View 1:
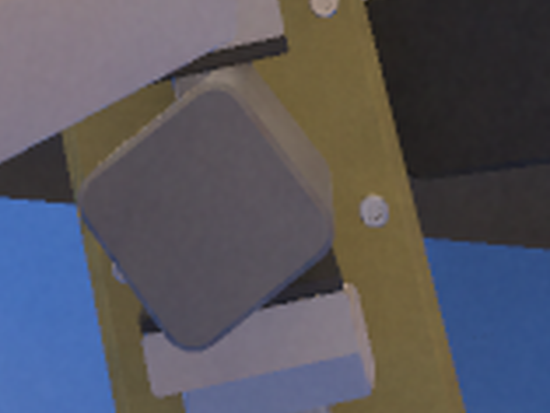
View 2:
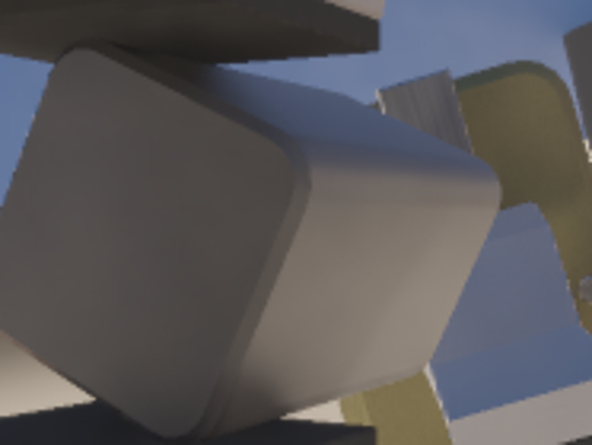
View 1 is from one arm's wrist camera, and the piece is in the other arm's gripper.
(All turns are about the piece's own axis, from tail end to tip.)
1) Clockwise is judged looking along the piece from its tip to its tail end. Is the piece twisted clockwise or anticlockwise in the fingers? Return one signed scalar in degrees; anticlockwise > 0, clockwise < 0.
25

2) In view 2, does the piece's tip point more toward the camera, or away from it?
Away

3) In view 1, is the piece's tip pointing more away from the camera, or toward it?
Toward

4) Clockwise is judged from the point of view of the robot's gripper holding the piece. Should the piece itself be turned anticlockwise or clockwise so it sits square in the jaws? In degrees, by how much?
Anticlockwise, 25°
